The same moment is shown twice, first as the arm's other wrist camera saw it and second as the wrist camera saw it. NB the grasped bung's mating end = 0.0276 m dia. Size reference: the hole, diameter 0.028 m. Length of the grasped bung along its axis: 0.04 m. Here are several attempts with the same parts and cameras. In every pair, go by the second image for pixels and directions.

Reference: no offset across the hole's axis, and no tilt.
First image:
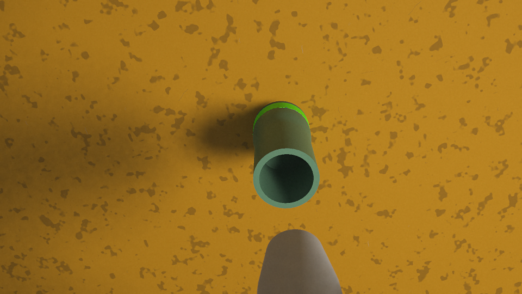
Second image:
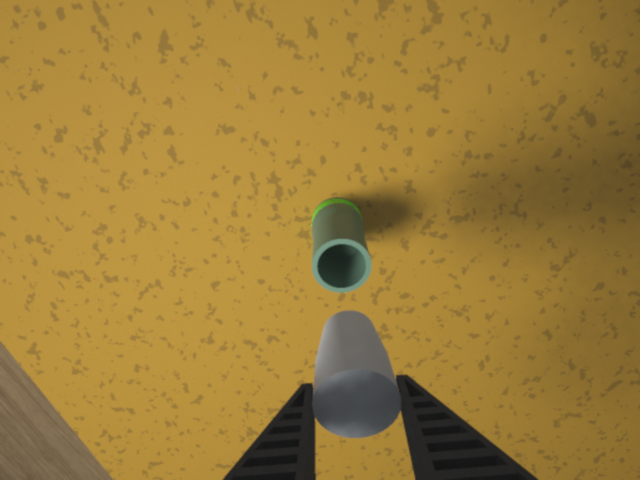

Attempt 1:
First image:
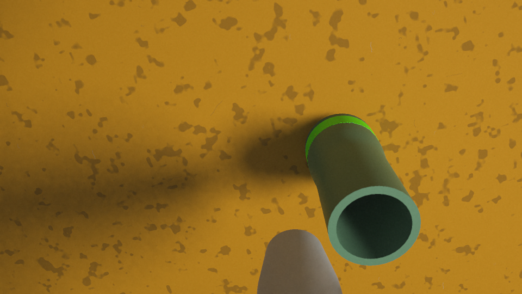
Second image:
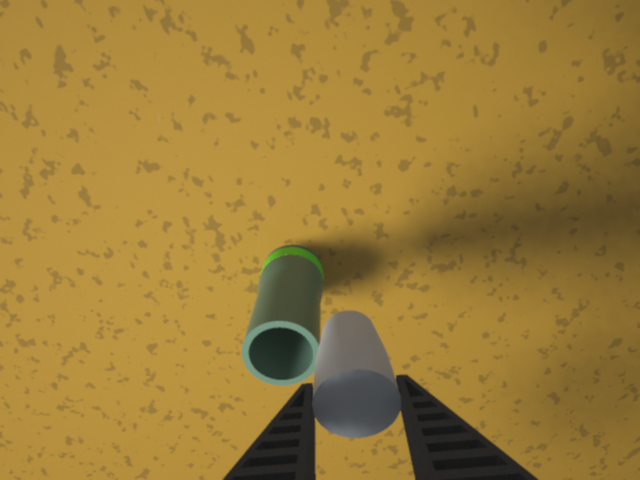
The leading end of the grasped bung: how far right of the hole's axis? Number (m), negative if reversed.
0.0287
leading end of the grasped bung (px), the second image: [348, 332]

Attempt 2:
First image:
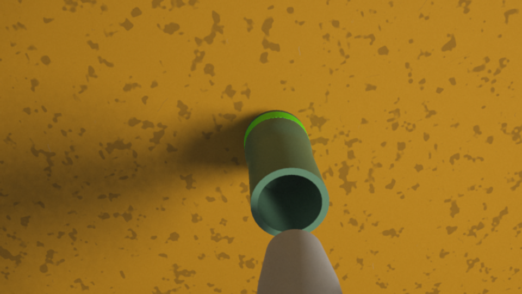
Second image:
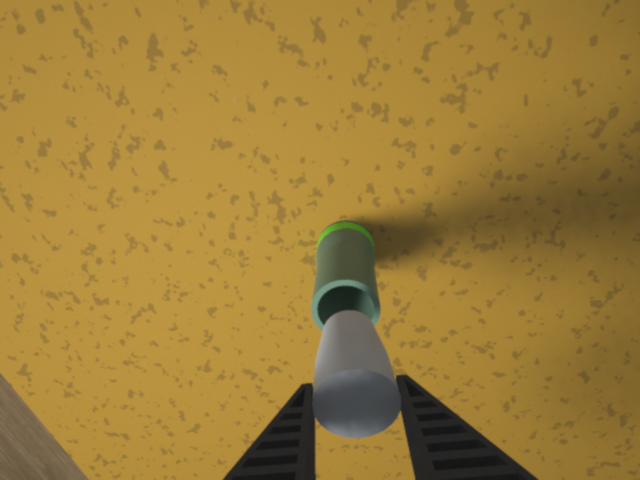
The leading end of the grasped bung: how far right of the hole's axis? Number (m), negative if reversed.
0.0014
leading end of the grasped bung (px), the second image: [348, 332]

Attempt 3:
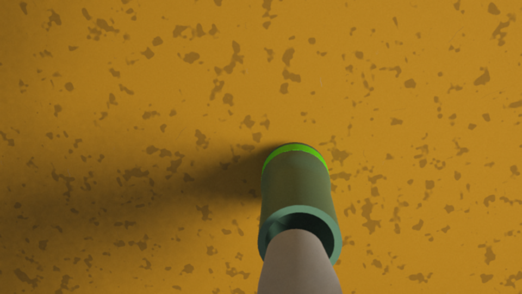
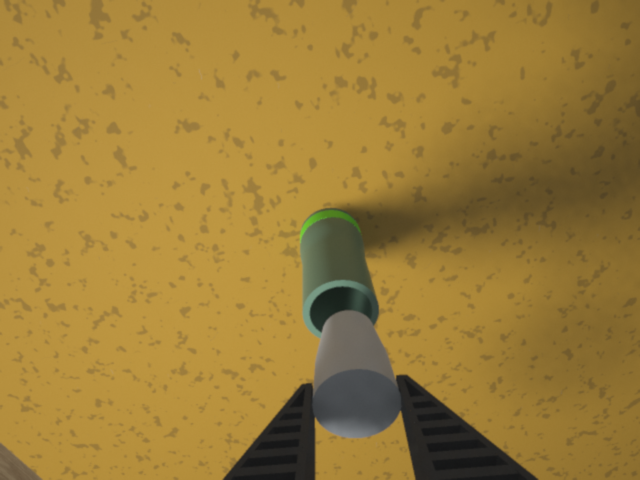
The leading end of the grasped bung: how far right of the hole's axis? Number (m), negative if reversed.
0.0018
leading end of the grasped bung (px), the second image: [348, 332]

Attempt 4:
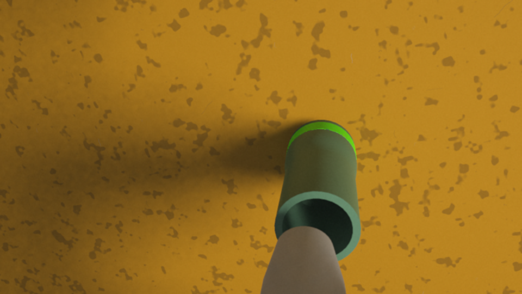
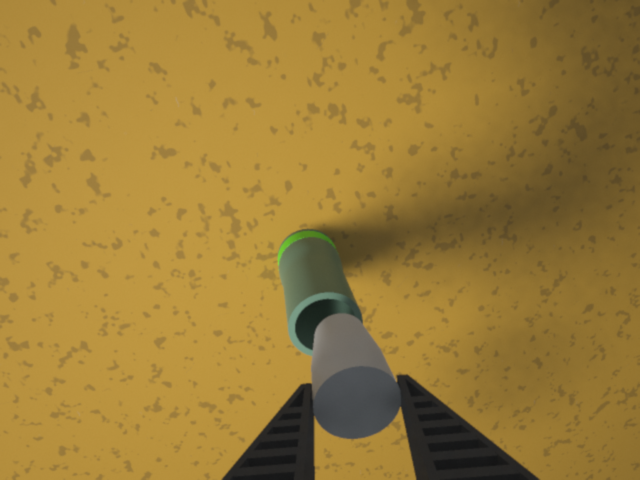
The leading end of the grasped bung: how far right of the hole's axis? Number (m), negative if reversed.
0.0047
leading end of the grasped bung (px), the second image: [339, 336]

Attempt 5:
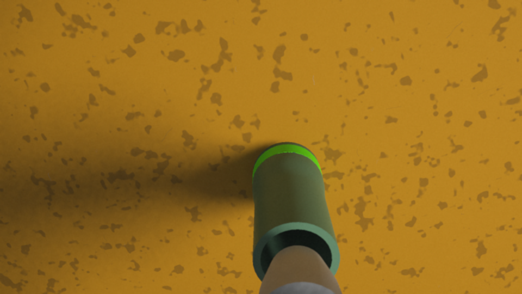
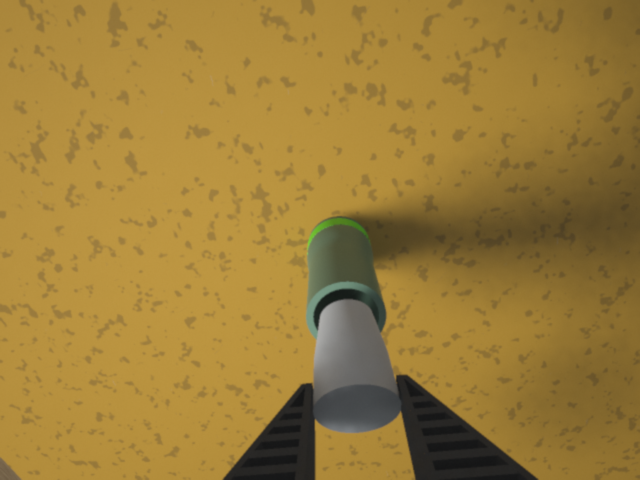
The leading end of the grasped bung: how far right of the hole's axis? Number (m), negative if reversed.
0.0000
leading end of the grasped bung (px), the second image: [346, 318]
